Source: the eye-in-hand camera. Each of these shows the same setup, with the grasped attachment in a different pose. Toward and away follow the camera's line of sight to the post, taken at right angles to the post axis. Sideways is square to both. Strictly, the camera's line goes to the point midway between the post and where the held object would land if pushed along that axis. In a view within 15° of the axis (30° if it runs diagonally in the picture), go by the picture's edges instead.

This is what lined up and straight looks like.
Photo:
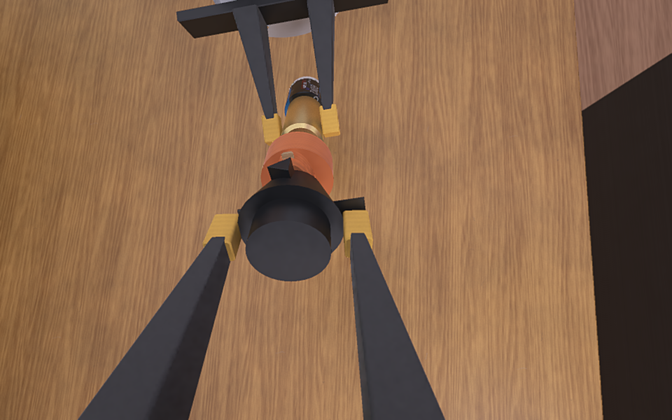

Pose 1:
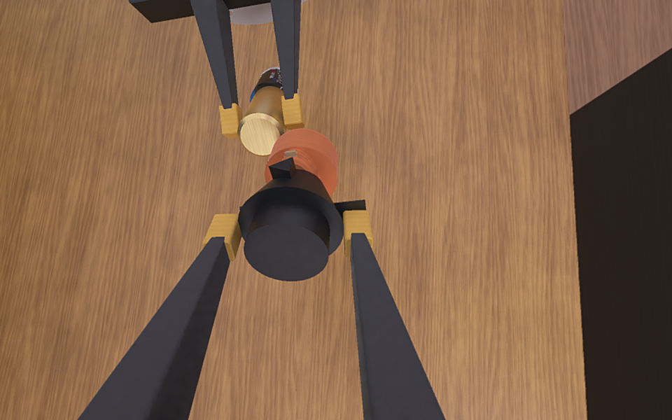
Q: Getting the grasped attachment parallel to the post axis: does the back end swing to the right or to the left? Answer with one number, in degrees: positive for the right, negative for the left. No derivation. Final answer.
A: 2
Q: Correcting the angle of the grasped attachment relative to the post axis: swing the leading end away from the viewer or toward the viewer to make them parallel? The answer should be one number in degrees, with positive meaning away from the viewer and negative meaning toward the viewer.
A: 3
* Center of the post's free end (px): (260, 137)
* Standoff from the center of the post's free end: 10.6 mm

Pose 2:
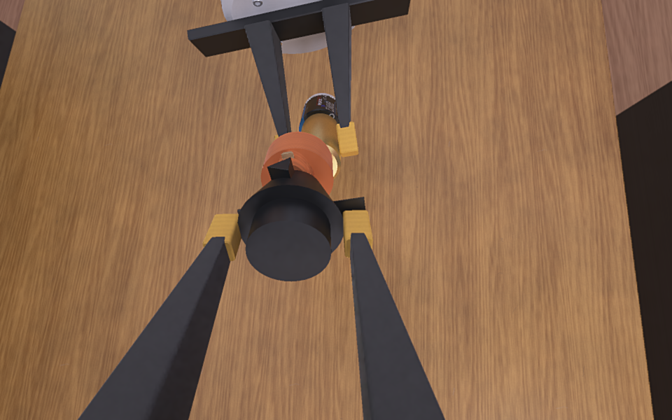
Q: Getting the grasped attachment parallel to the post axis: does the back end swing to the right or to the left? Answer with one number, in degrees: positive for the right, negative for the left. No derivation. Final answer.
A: -2
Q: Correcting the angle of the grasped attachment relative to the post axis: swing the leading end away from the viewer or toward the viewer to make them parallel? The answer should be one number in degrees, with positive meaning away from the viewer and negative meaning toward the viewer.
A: 2
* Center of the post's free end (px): (317, 166)
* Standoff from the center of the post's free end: 1.0 mm

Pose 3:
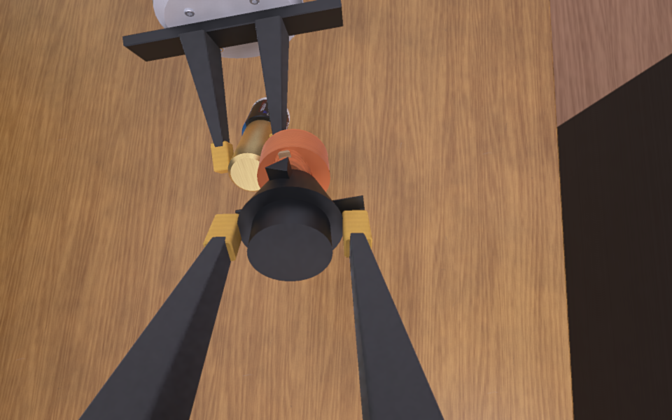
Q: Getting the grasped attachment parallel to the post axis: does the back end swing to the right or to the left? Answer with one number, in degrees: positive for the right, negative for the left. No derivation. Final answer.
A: -3
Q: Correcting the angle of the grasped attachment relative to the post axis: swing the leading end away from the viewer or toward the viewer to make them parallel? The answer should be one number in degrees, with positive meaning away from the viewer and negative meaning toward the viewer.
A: 1
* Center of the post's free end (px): (250, 175)
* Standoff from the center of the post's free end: 5.5 mm

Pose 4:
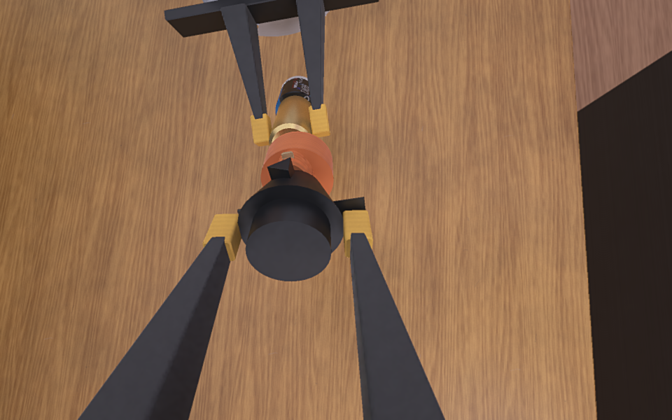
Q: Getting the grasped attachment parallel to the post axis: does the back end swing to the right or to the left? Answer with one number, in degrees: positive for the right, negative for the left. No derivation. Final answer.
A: 0
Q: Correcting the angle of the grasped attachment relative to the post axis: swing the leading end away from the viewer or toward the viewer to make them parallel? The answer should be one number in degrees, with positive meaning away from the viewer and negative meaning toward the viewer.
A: 0
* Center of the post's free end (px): (290, 145)
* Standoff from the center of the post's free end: 17.5 mm

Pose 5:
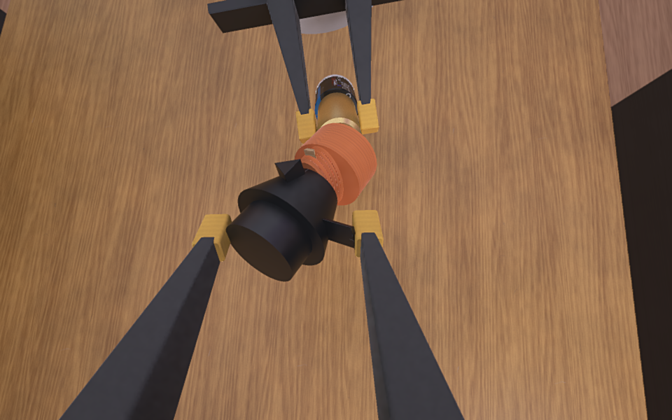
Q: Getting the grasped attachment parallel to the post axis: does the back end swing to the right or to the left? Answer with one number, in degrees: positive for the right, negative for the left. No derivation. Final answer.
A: 33
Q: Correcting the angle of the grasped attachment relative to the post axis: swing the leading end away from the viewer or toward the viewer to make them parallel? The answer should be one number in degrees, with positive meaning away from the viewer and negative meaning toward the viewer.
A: 10
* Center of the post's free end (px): (339, 141)
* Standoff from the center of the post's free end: 17.9 mm

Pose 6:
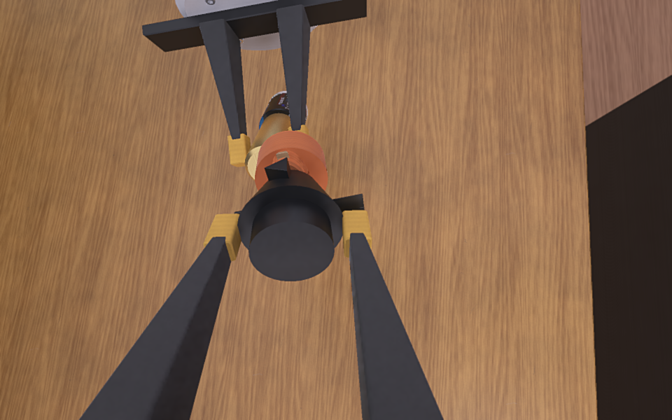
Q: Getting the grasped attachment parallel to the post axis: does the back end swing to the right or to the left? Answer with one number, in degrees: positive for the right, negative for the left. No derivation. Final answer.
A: -7
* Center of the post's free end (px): (267, 168)
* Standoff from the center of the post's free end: 2.1 mm

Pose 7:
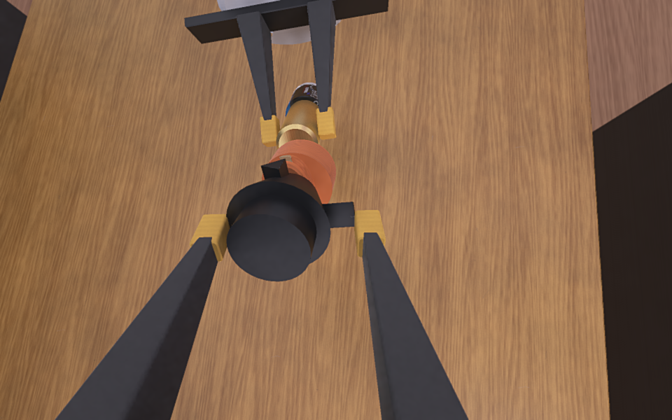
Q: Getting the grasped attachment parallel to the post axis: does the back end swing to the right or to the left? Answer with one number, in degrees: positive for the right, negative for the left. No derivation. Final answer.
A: 5
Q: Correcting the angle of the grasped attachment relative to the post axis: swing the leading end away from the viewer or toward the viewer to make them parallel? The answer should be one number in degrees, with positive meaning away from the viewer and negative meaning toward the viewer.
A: -2
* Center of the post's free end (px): (296, 146)
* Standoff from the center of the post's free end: 22.1 mm
